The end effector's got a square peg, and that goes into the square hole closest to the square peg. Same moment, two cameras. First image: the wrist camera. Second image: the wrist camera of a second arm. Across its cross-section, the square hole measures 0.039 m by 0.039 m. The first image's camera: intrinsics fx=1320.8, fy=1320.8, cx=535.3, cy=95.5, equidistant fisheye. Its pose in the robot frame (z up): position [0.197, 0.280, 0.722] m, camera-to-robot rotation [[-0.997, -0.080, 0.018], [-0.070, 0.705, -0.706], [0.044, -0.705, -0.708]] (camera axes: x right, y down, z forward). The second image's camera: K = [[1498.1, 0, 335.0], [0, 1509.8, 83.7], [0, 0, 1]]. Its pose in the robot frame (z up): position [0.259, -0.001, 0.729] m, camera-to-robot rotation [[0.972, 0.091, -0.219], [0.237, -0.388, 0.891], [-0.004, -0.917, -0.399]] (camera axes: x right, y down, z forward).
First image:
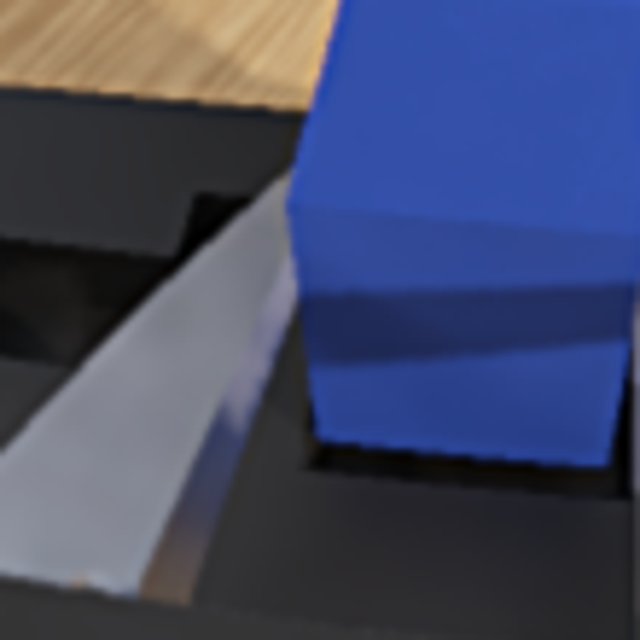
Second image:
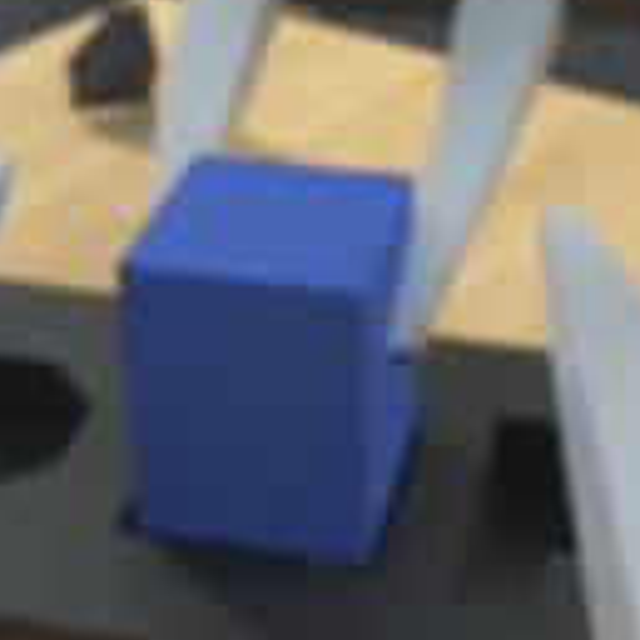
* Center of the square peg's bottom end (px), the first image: (475, 336)
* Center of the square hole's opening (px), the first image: (480, 348)
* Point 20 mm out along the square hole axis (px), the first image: (482, 254)
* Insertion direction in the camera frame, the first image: [-0.04, 0.70, 0.71]
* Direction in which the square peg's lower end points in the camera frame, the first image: [-0.06, 0.71, 0.71]
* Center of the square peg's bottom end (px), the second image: (282, 471)
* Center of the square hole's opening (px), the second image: (279, 466)
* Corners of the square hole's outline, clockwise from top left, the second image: (201, 380), (423, 411), (373, 570), (118, 527)
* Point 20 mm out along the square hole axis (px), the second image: (277, 358)
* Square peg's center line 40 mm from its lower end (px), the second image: (274, 247)
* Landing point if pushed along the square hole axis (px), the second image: (282, 473)
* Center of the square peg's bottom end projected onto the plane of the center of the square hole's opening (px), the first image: (475, 338)
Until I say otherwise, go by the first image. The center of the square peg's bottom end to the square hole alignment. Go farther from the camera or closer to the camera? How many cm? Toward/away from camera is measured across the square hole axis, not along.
Closer, 0.16 cm
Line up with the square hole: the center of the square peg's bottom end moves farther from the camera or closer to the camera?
Closer
